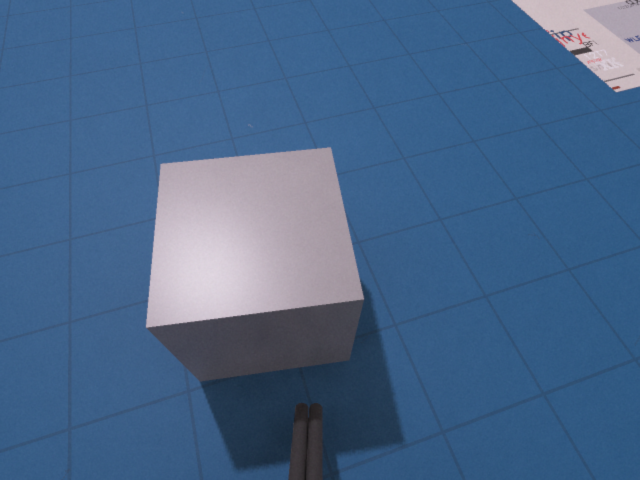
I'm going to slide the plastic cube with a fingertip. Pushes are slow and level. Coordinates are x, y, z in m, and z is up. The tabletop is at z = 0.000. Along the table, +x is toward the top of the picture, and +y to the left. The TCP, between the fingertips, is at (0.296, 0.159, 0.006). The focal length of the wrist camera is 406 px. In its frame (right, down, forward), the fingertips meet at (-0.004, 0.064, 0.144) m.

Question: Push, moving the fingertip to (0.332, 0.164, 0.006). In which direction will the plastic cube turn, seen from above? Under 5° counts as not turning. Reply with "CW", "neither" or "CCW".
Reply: CCW

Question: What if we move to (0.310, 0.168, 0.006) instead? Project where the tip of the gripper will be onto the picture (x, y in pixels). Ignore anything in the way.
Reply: (284, 378)
